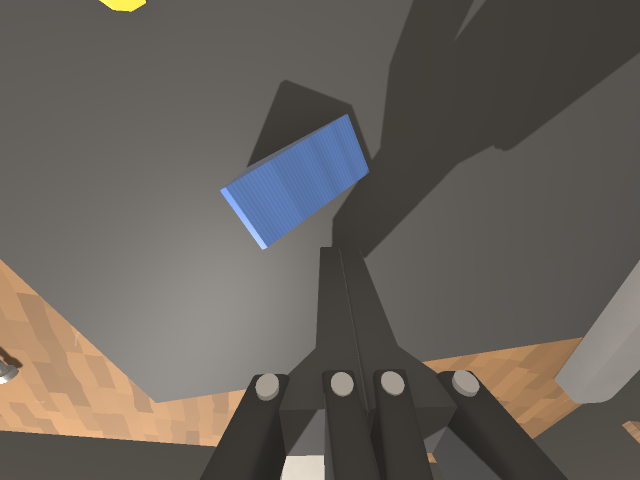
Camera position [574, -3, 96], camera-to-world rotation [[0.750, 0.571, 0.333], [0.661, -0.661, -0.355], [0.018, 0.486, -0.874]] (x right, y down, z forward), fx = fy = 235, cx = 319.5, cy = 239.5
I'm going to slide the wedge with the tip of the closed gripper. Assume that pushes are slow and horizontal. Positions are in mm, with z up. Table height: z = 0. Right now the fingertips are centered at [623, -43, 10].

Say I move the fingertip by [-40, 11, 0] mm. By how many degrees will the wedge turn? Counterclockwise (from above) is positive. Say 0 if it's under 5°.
-26
